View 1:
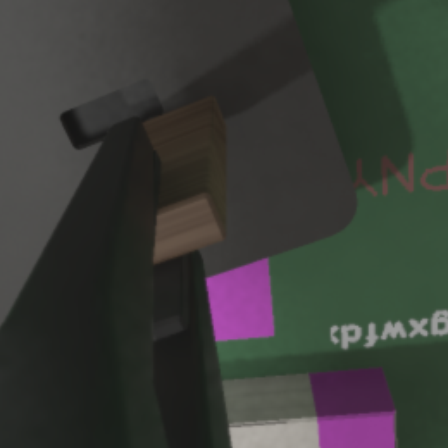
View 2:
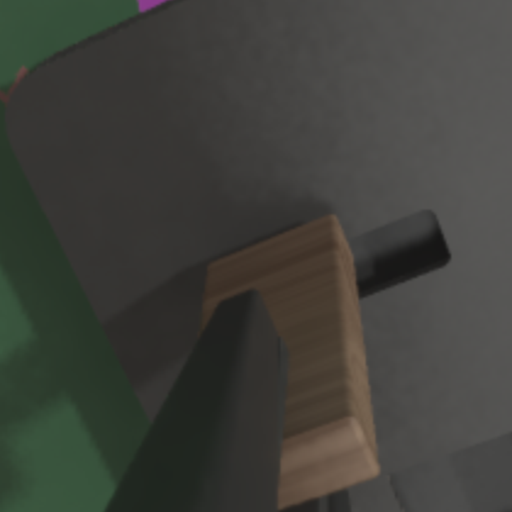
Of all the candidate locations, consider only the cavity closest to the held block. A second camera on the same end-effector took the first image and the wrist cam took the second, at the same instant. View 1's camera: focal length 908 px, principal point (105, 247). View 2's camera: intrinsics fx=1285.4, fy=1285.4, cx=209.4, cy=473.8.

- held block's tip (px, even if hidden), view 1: (175, 128)
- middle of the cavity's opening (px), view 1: (111, 115)
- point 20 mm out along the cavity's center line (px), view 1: (101, 154)
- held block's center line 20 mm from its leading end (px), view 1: (169, 162)
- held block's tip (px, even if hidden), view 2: (279, 261)
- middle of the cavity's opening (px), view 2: (374, 261)
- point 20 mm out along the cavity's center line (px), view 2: (379, 315)
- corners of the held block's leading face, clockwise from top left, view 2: (211, 265), (331, 216), (348, 256), (229, 303)
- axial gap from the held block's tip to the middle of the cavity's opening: 0.0036 m
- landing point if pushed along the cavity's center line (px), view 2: (280, 252)
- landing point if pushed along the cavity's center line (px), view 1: (176, 122)
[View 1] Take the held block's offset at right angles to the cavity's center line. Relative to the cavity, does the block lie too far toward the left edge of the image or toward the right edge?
It lies too far toward the right edge.
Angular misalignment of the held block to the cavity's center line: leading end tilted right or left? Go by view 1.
right
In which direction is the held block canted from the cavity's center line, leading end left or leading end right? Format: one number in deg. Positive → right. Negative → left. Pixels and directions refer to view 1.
2
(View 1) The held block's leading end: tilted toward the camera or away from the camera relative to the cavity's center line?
away
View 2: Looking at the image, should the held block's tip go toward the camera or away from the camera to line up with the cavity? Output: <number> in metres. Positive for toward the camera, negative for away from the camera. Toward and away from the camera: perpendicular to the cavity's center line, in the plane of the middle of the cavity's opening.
-0.0014
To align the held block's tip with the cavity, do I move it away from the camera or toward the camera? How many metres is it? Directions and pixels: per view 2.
0.0014 m away
